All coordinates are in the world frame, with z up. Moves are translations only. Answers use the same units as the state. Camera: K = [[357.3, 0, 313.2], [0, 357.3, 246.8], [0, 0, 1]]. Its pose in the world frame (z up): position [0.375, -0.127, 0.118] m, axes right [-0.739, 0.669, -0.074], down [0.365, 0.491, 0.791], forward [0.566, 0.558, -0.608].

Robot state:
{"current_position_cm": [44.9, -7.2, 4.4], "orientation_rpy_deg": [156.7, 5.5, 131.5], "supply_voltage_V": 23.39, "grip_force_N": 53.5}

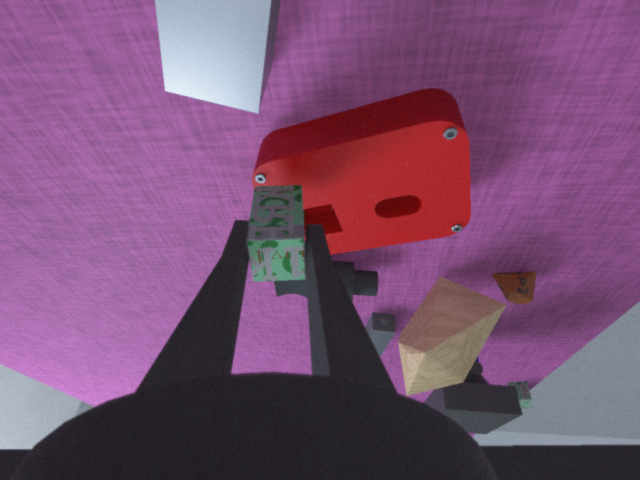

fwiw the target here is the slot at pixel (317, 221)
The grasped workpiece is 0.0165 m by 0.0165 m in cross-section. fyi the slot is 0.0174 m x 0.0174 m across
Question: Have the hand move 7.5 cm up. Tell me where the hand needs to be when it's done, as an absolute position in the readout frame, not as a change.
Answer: [44.9, -7.2, 11.9]
